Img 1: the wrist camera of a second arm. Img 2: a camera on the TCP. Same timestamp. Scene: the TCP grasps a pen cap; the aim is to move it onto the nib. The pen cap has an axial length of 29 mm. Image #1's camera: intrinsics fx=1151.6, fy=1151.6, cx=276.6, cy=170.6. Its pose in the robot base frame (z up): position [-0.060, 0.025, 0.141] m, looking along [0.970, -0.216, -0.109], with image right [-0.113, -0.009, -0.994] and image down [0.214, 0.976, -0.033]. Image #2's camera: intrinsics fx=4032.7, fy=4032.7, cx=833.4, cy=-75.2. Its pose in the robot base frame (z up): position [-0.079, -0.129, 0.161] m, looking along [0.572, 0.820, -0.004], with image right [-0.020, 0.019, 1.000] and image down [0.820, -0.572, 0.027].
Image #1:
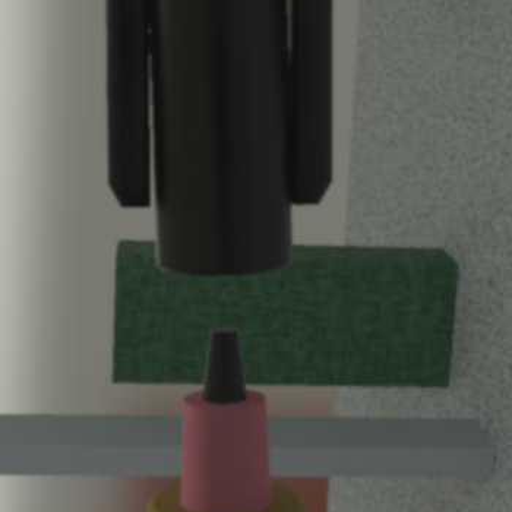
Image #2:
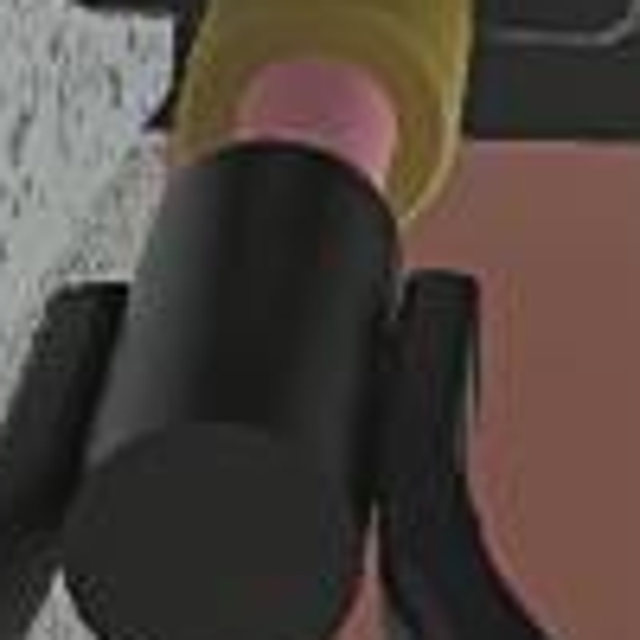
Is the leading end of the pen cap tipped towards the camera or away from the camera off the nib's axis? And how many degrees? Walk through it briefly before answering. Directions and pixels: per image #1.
If it were straight, the pen cap would be seen about 82° from end-on
It's seen about 82° from end-on
Its tail end leans 82 - 82 = 0°
Answer: 0°
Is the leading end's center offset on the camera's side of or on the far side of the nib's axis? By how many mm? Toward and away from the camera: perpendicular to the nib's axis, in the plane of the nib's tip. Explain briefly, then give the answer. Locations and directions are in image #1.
Image #1: leading end at [224, 265], nib at [223, 329]
Image #2: leading end at [274, 255], nib at [288, 250]
Let g be the gap along the axis, d the offset away from image #1's camera, and s the offset to the right in image #1
s ≈ 0.1 mm
In image #1 it looks 5.4 mm out along the axis: 0.98 g + 0.2 d = 5.4
In image #2 it looks 0.3 mm out along the axis: 0.41 g + 0.9 d + 0.15 s = 0.3
Solving: g = 6.0 mm, d = -2.4 mm
Answer: Camera's side, 2.4 mm
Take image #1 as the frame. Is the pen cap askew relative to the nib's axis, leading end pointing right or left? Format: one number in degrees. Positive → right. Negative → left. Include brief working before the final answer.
Leading end at [224, 265]
20 mm back along its center line: [219, 29]
If it were straight, that would be at [222, 29]
The difference has a component of 3.0 px left
At about 11.89 px/mm, that's 3.0 / 11.89 = 0.3 mm
Its tail end leans asin(0.3 / 20) = 1° that way, so its leading end points right
Answer: 1
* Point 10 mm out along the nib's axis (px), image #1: [222, 216]
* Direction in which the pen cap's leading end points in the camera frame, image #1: [0.02, 1.00, 0.07]
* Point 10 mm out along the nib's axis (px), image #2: [267, 340]
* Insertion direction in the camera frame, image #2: [-0.04, -0.32, 0.95]
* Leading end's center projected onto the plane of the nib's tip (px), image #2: [286, 203]
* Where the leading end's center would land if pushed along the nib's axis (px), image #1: [225, 335]
